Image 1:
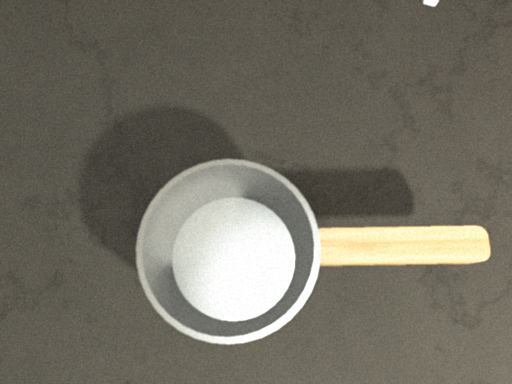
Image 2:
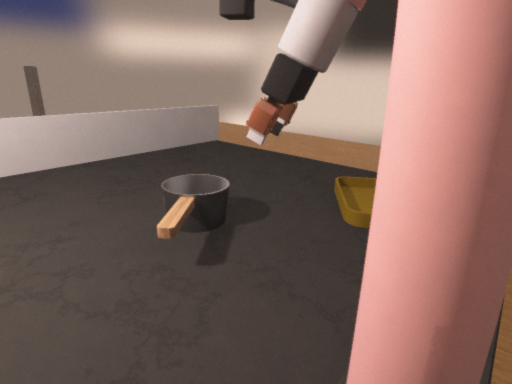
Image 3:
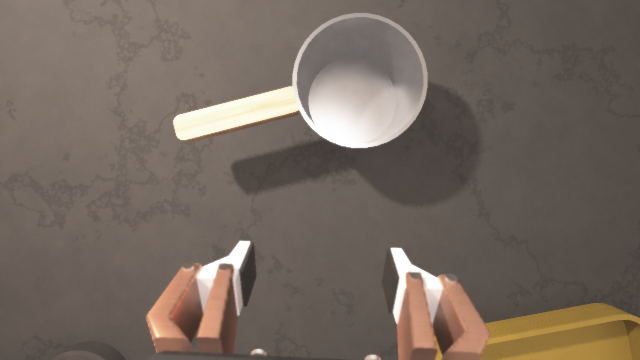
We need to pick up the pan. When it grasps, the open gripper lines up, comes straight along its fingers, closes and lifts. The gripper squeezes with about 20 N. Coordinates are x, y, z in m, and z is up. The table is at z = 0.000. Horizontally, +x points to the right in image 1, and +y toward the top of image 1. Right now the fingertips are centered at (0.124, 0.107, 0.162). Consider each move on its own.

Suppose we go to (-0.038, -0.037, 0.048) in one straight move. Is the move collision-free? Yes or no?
No

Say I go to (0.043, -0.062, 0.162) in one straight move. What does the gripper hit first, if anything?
Nothing

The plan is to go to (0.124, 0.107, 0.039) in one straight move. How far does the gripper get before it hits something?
All the way
